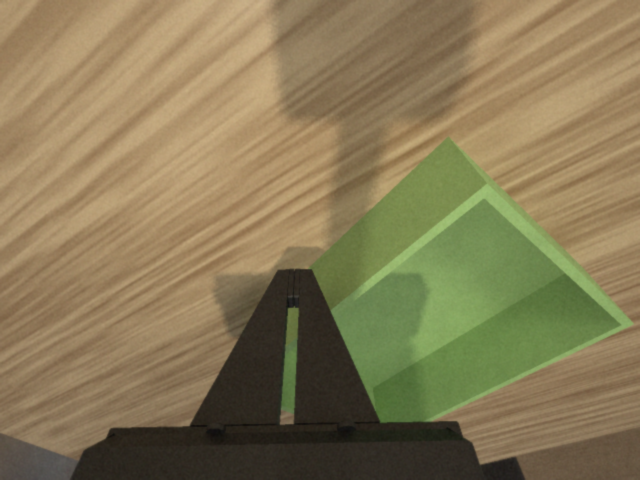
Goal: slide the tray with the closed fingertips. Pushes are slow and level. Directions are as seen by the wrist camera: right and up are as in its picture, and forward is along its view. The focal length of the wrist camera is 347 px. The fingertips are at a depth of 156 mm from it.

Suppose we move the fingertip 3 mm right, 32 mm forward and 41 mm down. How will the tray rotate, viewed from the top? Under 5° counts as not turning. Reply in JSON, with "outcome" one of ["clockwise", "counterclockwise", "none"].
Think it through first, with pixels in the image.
The push goes from (295, 273) to (305, 343).
In the image, it goes mostly down.
The center of mass is at (403, 317). Projected to the push's height, it's at (409, 339).
The push's line passes left of the center of mass.
Pushing down, left of the center of mass, turns it counterclockwise.
Answer: {"outcome": "counterclockwise"}

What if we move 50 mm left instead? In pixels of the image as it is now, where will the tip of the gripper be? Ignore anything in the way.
(184, 273)
